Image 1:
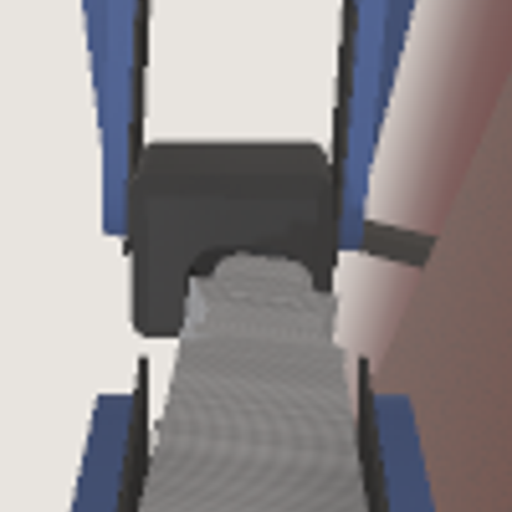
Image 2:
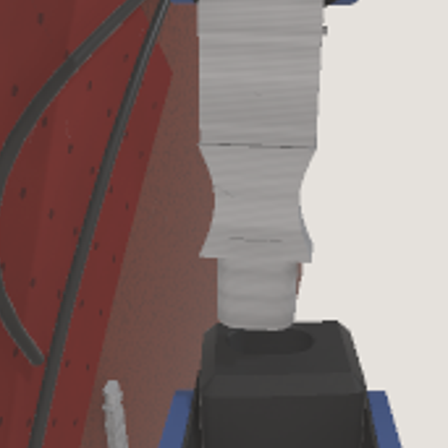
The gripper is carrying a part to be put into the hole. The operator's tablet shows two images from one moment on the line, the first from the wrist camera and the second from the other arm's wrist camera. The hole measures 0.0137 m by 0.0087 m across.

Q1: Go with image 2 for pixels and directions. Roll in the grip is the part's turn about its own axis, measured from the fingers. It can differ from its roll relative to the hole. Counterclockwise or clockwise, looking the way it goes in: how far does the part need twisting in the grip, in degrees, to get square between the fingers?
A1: counterclockwise, 7 degrees
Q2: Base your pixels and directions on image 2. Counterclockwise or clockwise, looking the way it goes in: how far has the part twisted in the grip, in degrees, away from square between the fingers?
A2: clockwise, 7 degrees
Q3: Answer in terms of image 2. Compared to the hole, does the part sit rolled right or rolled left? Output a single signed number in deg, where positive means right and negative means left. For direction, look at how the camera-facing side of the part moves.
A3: -7
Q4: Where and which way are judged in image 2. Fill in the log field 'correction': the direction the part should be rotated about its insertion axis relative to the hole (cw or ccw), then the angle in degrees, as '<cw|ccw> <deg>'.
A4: ccw 7
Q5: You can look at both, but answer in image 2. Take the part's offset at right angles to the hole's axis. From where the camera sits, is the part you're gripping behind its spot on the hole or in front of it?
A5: In front
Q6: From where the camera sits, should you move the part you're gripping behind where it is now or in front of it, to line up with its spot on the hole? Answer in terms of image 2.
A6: Behind
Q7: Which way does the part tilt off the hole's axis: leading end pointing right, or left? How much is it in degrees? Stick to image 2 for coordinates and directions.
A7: Left, 1 degree
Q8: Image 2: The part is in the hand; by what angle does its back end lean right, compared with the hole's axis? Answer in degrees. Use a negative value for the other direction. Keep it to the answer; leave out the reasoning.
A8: 1
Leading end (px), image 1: [262, 283]
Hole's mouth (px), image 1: [243, 282]
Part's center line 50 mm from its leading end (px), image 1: [255, 466]
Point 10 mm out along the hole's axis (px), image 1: [242, 310]
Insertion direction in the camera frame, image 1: [0.00, -0.09, 1.00]
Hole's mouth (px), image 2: [270, 339]
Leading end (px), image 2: [256, 319]
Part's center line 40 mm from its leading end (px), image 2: [260, 60]
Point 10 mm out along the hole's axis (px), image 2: [270, 283]
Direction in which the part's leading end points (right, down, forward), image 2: [-0.03, 0.96, 0.28]
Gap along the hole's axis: 5 mm
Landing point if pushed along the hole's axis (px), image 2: [256, 344]
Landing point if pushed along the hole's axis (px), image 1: [262, 271]
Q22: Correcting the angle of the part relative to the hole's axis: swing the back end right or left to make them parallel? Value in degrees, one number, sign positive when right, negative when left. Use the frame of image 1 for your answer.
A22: 1
